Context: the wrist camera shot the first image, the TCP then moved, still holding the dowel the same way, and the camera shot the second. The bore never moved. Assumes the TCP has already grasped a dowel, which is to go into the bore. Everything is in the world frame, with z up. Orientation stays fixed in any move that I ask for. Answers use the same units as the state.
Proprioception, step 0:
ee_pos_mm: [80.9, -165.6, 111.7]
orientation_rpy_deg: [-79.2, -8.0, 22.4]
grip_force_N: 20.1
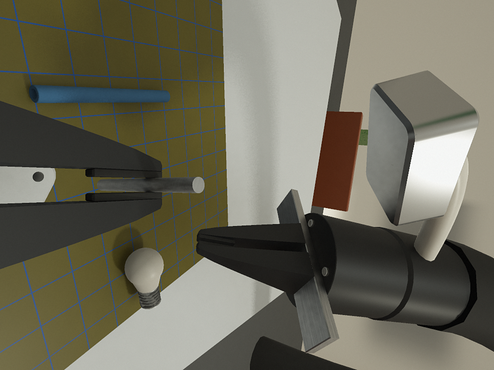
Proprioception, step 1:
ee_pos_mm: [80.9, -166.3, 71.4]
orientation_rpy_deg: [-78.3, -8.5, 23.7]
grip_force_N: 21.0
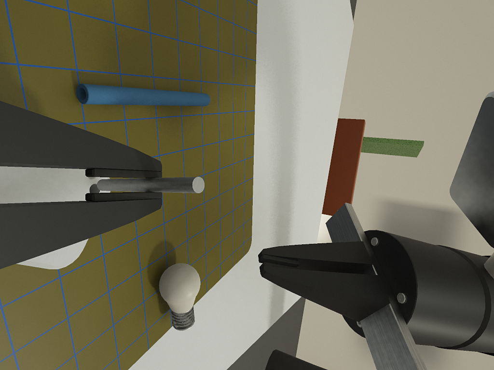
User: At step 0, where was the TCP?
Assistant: [80.9, -165.6, 111.7]
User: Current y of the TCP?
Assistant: -166.3
